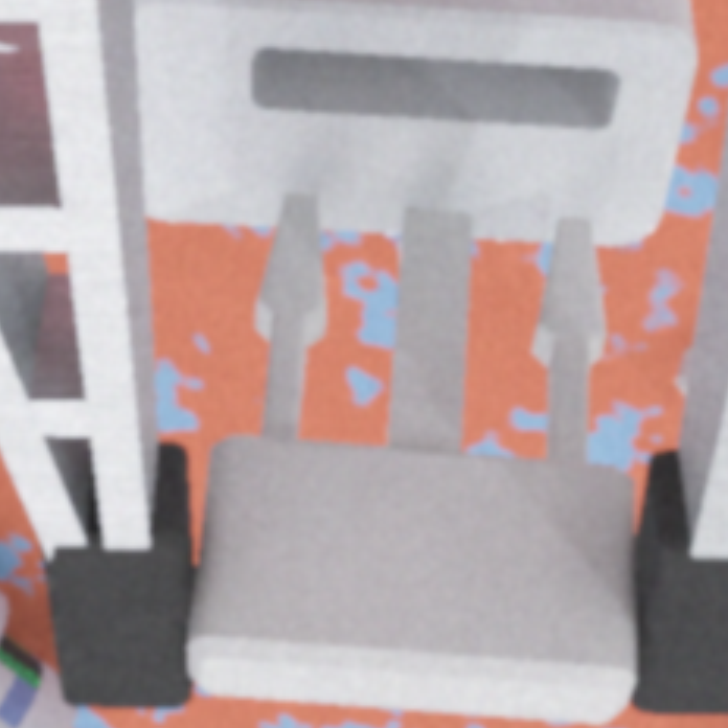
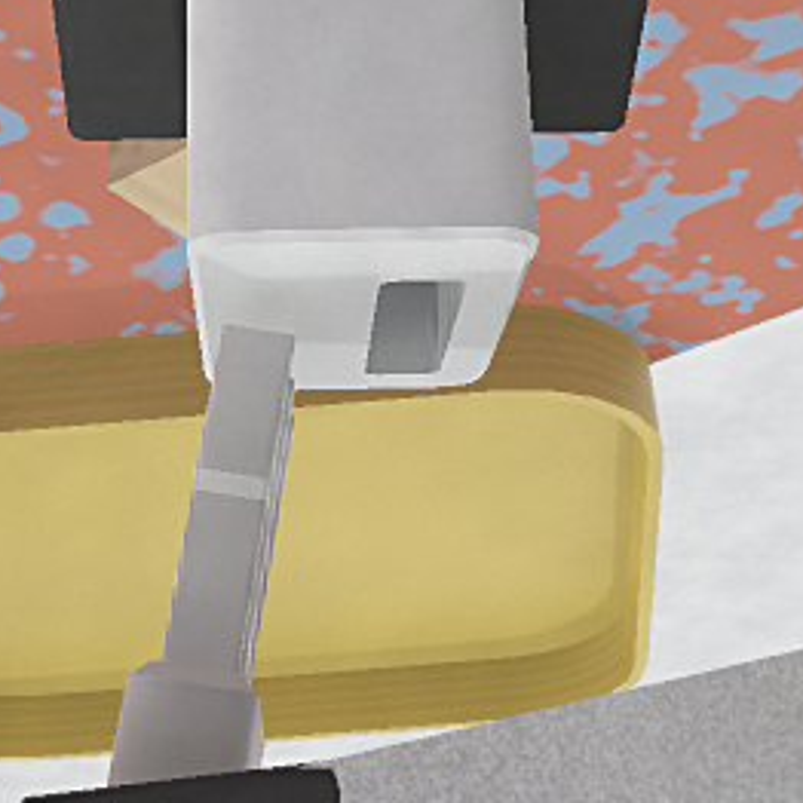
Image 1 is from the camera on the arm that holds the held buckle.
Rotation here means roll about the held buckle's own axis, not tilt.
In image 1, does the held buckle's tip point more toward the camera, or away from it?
Away
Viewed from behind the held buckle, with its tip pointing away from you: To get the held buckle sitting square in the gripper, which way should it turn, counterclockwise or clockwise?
Counterclockwise
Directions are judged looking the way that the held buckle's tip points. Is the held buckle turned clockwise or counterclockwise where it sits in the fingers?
Clockwise
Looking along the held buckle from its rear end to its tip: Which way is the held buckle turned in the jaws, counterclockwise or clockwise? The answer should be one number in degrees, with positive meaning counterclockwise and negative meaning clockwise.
-1.7
